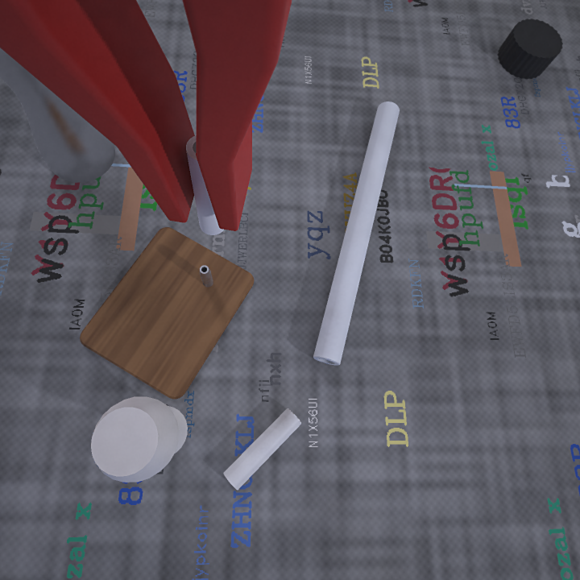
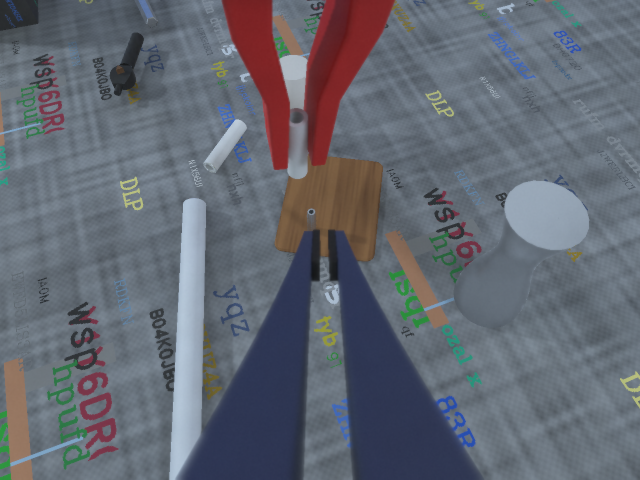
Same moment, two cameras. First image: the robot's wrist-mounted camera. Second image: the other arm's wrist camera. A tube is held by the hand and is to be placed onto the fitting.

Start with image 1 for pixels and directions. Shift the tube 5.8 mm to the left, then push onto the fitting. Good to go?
No. Tilt the tube's upper end 2° to the left and 5° nearer to the camera, pivoting on its bottom. Then make that move, and guide it straight on.
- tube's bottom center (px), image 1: [212, 224]
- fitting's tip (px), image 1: [204, 269]
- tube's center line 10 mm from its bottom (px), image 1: [210, 203]
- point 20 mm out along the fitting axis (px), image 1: [197, 247]
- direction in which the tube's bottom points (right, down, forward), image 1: [-0.10, 0.40, 0.91]
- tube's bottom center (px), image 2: [297, 170]
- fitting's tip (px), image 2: [311, 211]
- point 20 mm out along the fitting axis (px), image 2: [310, 183]
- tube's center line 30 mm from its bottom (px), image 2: [296, 118]
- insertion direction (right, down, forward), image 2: [0.00, 0.50, 0.87]
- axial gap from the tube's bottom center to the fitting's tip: 32.7 mm
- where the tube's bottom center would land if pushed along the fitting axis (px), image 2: [300, 219]
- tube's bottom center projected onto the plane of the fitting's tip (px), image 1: [220, 265]
